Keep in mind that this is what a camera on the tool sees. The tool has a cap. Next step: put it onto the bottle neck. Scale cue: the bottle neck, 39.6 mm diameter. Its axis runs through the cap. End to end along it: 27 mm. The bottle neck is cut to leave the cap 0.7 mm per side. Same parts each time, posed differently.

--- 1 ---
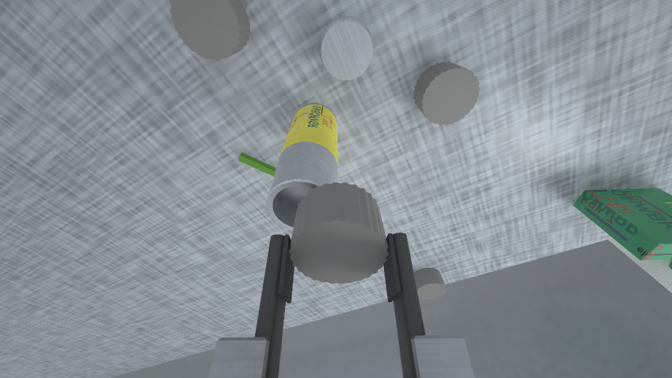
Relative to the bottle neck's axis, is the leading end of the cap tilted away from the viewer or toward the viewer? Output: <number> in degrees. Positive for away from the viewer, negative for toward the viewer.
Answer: 0
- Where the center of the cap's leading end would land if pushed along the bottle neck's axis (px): (338, 208)

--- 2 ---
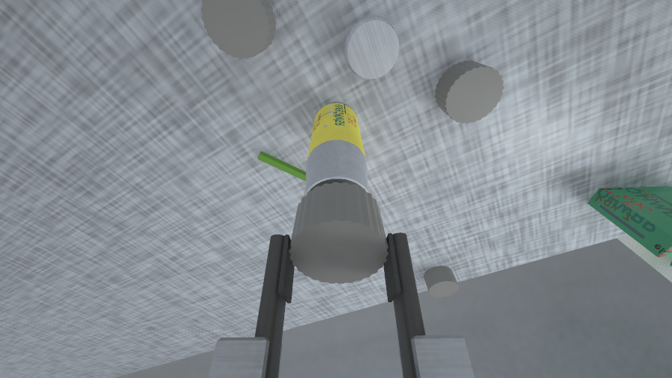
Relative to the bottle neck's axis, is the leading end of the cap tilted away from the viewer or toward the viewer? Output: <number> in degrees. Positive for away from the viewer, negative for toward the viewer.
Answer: 0
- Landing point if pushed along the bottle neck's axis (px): (337, 206)

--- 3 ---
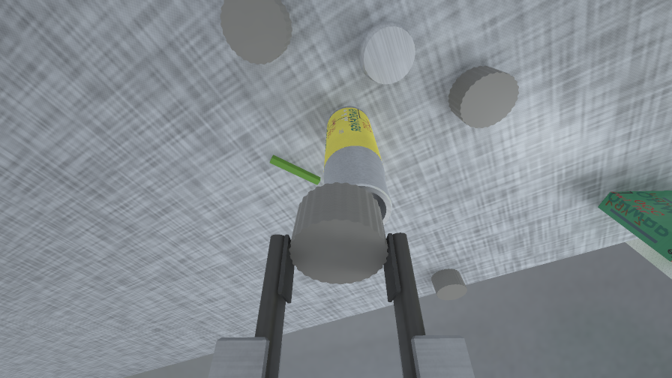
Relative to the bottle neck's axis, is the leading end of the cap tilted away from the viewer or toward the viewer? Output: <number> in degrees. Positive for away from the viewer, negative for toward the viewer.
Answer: 1
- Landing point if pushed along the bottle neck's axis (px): (338, 209)

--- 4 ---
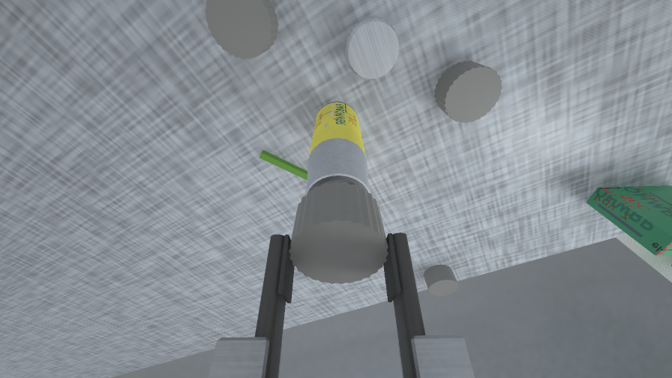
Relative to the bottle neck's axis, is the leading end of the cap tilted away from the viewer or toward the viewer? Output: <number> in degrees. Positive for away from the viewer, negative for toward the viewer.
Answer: 0
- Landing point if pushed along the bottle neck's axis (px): (337, 202)

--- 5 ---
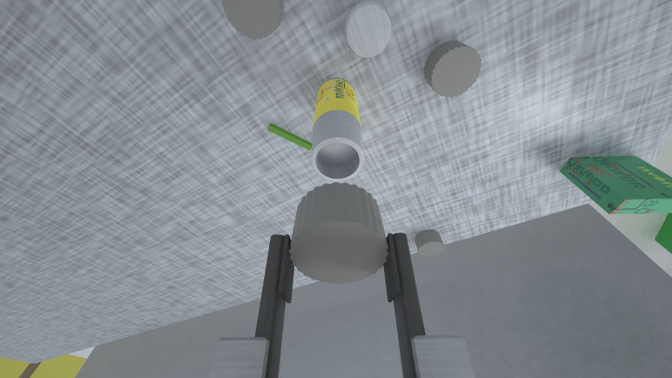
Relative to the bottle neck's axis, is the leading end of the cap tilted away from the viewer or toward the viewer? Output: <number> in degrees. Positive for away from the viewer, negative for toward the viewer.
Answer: 5
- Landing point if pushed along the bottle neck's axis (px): (337, 158)

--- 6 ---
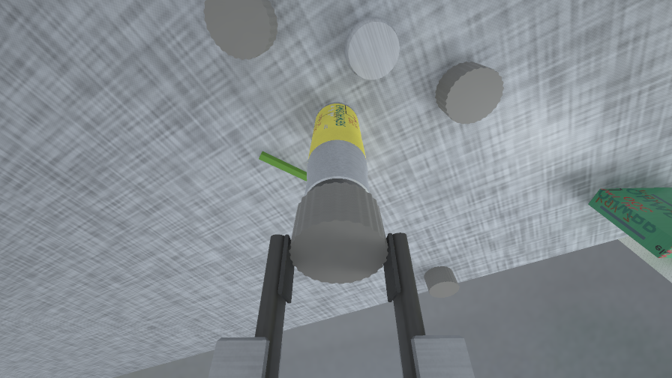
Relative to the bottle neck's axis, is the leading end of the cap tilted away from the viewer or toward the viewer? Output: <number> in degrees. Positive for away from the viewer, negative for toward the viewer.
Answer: 0
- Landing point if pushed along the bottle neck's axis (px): (338, 205)

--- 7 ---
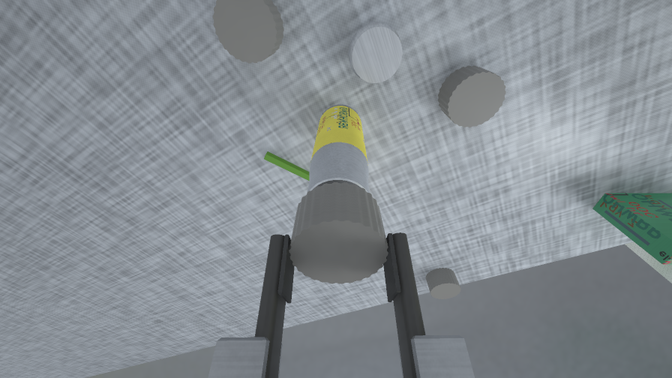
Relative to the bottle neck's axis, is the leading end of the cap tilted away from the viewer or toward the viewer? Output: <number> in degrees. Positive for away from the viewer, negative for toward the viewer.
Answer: 0
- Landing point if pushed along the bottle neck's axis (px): (338, 201)

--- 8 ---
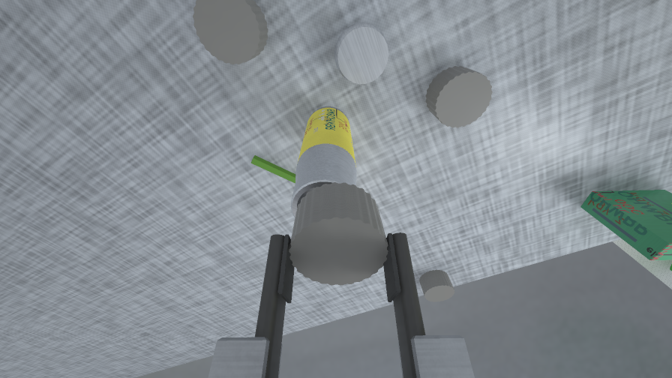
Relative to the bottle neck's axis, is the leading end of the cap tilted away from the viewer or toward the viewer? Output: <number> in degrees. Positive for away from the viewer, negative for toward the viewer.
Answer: 2
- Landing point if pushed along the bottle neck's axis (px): (337, 208)
